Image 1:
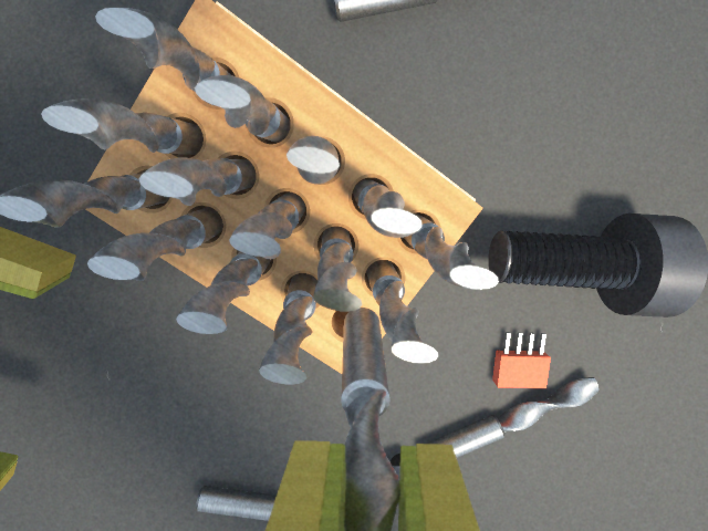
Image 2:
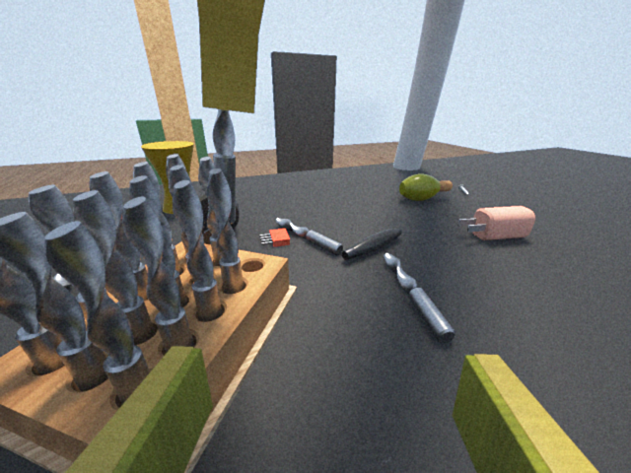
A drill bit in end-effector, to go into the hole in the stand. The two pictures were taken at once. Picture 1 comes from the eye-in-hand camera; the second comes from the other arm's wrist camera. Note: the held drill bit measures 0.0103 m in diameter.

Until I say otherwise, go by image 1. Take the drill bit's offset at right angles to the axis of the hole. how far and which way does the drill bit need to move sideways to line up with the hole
3.9 mm left
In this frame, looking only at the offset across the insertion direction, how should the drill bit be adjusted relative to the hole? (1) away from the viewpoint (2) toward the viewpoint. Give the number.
1
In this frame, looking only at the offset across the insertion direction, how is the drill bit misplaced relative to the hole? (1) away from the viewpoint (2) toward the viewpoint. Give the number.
2
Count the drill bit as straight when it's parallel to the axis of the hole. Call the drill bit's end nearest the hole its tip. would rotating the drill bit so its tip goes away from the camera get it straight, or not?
yes
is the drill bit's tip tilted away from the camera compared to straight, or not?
no
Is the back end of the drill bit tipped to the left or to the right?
left
